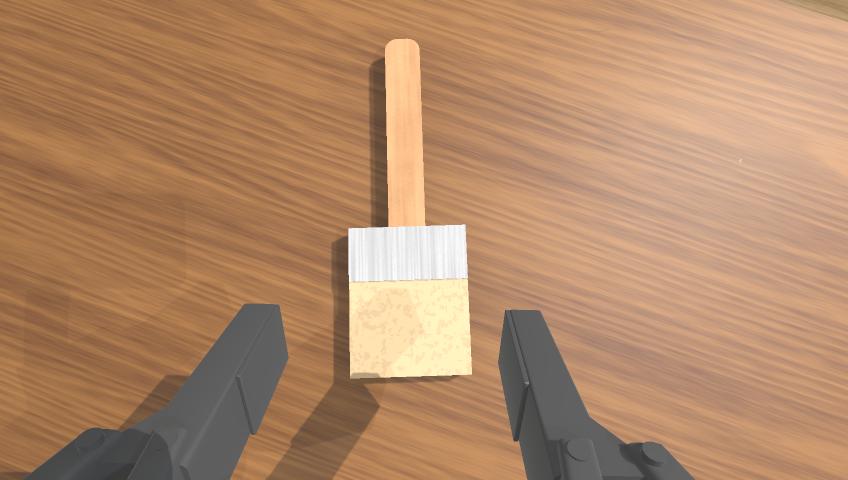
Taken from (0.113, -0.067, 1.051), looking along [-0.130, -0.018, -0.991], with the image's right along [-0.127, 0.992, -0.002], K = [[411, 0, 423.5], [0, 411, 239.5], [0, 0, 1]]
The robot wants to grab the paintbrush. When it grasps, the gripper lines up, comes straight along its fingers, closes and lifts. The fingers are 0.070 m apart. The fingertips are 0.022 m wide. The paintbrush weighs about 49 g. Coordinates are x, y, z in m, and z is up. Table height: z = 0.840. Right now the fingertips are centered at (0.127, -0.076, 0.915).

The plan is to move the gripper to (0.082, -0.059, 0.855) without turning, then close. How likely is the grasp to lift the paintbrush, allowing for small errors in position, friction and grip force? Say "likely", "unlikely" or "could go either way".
unlikely

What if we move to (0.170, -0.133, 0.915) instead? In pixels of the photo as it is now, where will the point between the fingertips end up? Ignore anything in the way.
(192, 450)

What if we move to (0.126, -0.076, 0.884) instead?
(399, 324)

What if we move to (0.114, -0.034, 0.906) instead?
(519, 309)
